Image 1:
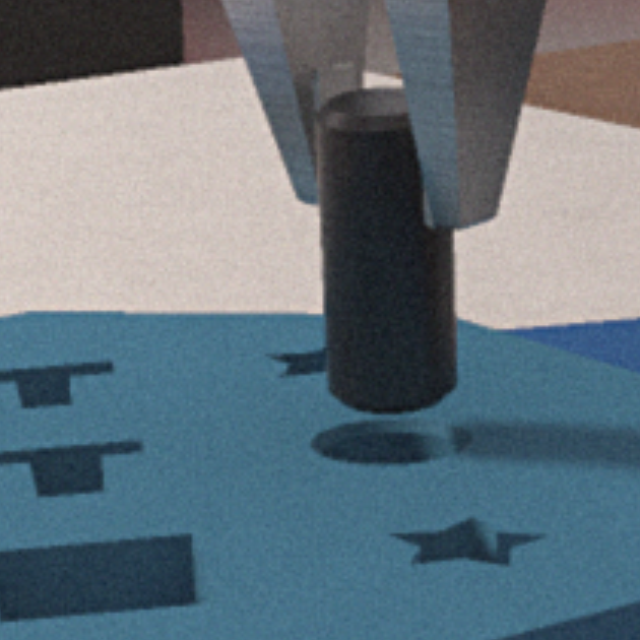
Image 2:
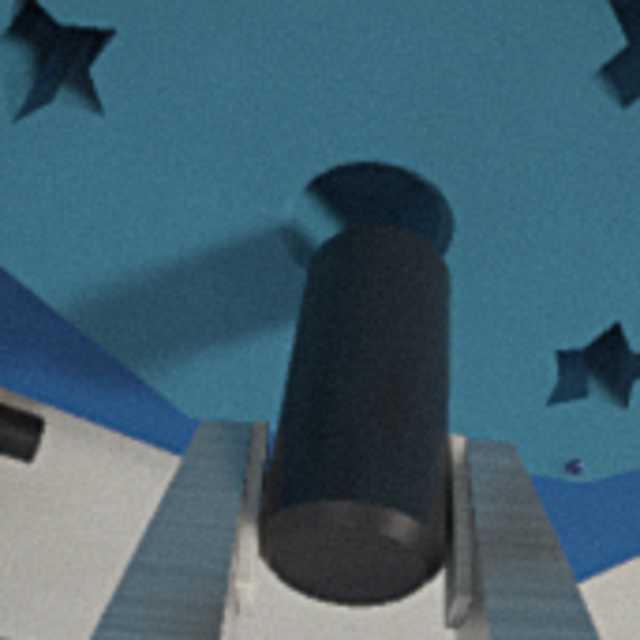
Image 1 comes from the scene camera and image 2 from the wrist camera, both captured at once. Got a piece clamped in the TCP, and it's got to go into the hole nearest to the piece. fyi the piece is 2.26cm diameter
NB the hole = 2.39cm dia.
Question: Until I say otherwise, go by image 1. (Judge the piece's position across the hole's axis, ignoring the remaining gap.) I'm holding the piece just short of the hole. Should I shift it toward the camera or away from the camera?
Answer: I should shift it toward the camera.
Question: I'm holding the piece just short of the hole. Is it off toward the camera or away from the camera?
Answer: It's off away from the camera.
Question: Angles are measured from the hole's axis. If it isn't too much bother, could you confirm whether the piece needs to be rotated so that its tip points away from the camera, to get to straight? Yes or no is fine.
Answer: No
